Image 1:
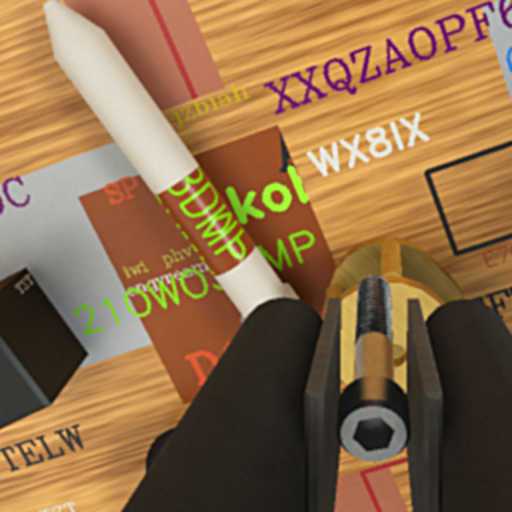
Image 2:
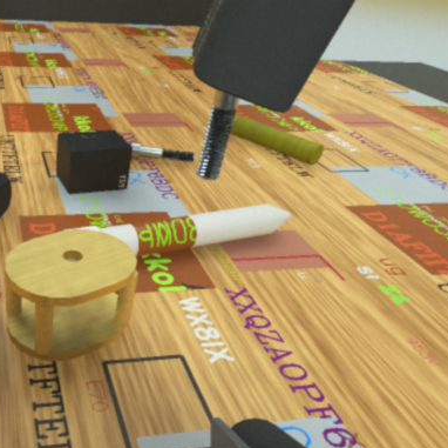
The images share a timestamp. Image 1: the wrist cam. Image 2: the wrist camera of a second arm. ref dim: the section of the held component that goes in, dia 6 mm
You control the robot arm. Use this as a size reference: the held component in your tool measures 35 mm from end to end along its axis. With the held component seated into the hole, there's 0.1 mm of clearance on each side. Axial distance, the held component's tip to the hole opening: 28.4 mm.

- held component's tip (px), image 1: (374, 289)
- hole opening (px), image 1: (393, 355)
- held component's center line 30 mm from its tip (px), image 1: (373, 405)
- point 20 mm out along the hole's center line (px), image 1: (396, 415)
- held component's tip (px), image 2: (207, 175)
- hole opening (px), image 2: (72, 255)
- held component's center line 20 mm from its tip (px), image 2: (227, 96)
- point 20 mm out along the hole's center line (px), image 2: (77, 195)
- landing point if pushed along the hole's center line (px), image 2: (185, 264)
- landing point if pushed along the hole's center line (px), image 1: (374, 224)
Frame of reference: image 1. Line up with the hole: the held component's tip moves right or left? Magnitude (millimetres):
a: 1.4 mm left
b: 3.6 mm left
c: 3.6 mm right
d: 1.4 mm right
c
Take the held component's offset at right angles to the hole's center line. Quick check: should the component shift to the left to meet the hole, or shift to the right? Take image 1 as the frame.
It should shift to the right.
